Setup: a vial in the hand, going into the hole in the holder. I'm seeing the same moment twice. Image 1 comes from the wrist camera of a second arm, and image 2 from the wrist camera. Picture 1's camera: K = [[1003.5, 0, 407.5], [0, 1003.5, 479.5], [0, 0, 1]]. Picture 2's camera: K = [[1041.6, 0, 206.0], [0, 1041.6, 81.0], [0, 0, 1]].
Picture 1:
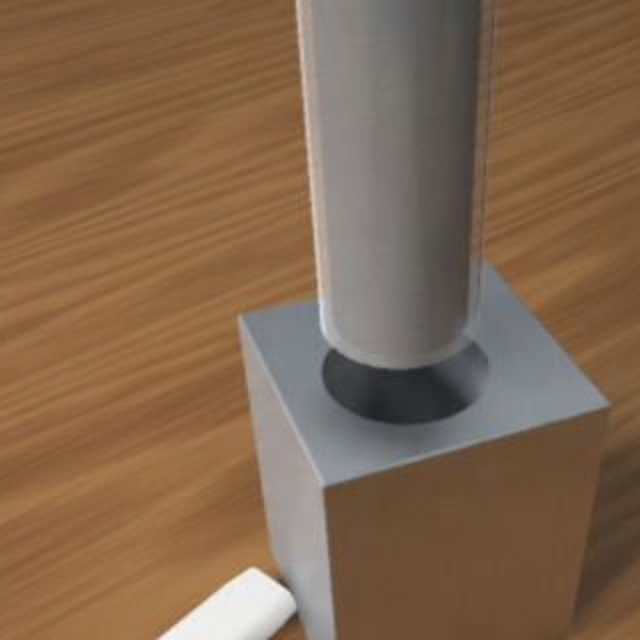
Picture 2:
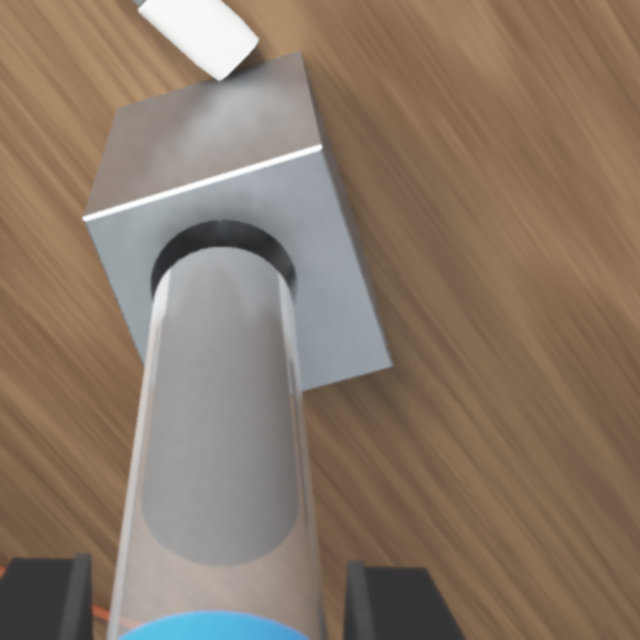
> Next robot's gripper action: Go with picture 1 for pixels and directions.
It's lined up and straight, so push it straight in.
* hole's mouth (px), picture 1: [405, 369]
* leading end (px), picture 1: [400, 324]
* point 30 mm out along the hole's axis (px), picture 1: [405, 201]
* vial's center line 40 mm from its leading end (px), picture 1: [397, 68]
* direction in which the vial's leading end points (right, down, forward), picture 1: [0.00, 0.71, 0.70]
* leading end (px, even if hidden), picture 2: [223, 306]
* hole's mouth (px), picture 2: [223, 286]
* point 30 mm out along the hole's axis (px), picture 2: [222, 380]
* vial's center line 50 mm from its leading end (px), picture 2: [219, 499]
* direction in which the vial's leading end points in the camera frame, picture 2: [0.02, -0.30, 0.95]
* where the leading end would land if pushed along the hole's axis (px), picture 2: [223, 282]
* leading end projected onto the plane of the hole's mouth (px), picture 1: [400, 369]

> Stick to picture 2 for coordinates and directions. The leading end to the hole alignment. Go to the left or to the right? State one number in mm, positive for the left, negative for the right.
0
